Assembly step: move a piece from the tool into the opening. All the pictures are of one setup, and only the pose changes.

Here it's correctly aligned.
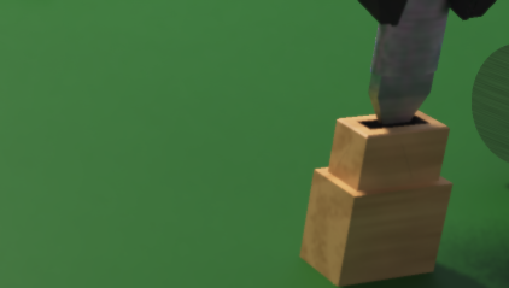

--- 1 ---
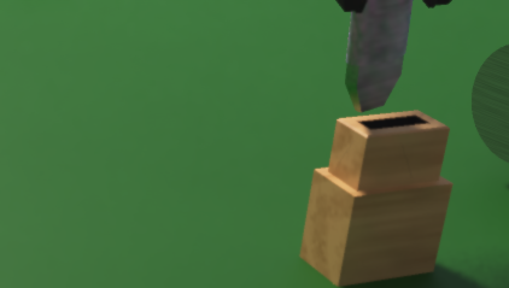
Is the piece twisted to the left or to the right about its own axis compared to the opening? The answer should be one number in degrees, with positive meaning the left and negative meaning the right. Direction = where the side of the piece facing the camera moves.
-13

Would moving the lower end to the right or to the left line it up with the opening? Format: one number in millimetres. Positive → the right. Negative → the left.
+5.1

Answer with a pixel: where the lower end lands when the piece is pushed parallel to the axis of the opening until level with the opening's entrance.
(367, 121)

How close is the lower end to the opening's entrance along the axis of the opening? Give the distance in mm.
2.8 mm

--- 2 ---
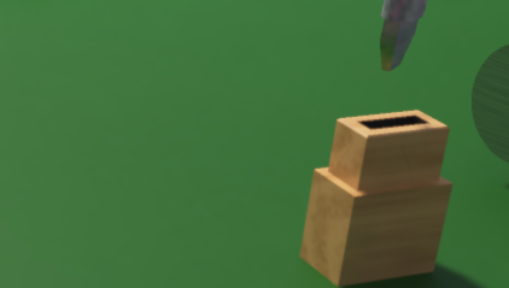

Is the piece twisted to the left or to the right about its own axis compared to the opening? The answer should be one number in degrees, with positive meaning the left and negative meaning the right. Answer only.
-35

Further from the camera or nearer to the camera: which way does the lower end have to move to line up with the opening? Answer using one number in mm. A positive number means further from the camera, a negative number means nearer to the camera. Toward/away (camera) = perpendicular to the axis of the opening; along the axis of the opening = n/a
-2.8

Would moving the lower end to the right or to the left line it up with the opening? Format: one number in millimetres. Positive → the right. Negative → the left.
+2.5

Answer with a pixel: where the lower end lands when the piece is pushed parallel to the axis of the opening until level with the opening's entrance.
(381, 115)

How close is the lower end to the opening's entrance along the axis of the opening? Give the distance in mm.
10.2 mm

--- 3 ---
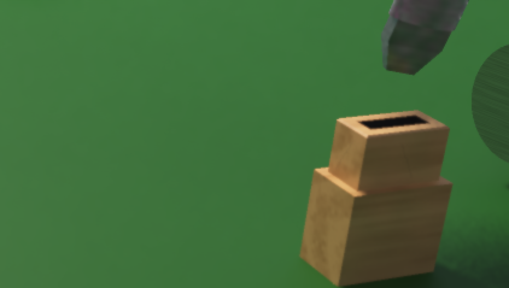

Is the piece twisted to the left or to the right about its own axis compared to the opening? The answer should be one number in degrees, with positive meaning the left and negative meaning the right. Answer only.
+7

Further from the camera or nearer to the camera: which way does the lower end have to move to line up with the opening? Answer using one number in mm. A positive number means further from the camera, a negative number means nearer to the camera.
-1.3

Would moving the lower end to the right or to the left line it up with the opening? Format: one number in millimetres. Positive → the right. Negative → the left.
+1.0

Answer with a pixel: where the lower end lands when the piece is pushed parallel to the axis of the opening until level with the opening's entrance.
(389, 119)

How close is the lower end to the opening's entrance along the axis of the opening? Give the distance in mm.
10.1 mm

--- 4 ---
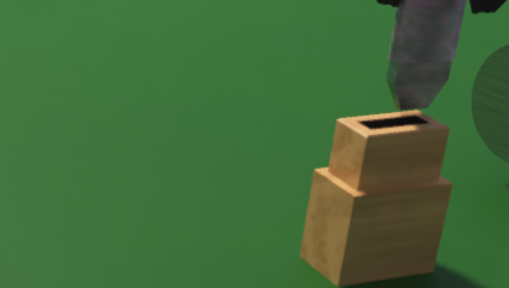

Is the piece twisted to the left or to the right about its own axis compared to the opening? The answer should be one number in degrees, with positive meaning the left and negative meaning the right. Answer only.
+3

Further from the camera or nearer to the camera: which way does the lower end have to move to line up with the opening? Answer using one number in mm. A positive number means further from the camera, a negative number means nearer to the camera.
-7.1

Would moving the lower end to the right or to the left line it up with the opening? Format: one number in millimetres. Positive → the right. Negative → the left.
-2.9

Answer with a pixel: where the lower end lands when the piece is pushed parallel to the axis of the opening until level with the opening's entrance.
(410, 113)

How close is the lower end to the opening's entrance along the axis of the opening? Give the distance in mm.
1.1 mm

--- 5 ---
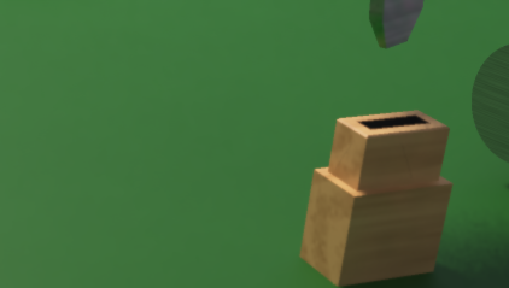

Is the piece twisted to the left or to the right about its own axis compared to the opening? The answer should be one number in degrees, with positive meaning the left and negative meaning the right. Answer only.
-18

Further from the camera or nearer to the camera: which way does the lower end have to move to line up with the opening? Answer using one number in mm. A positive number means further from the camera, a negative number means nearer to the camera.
+5.5

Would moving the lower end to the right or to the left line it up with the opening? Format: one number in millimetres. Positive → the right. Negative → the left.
+2.8

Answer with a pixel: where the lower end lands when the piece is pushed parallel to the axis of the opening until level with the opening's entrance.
(377, 129)

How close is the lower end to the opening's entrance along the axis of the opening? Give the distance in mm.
17.2 mm

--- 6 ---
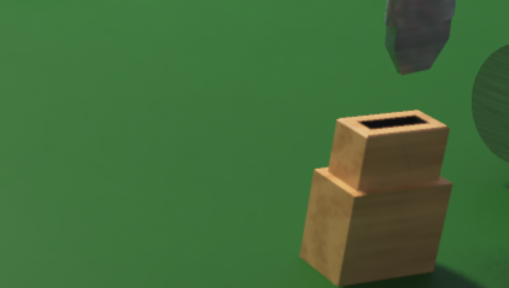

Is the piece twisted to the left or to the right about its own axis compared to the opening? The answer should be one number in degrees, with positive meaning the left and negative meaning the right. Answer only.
+1

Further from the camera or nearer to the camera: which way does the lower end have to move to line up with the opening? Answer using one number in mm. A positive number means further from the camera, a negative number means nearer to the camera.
-2.8

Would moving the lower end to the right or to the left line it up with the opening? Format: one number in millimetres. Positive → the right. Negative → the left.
-1.9

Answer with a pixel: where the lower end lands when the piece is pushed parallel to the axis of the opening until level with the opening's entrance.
(404, 119)

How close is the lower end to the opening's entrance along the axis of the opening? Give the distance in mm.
10.1 mm

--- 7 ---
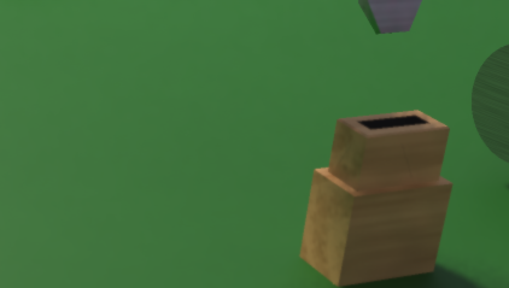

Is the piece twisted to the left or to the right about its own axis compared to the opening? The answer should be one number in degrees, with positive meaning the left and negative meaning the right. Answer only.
+1

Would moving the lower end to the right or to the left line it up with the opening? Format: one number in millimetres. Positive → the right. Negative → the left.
+3.4

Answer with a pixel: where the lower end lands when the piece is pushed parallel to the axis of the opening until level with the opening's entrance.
(376, 121)

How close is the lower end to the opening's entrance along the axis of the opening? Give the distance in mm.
18.2 mm
